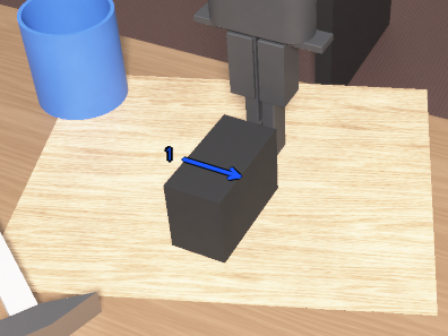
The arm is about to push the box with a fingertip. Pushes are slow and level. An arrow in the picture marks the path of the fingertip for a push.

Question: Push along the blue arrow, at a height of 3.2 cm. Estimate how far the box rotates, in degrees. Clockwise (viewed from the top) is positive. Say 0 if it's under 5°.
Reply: 31
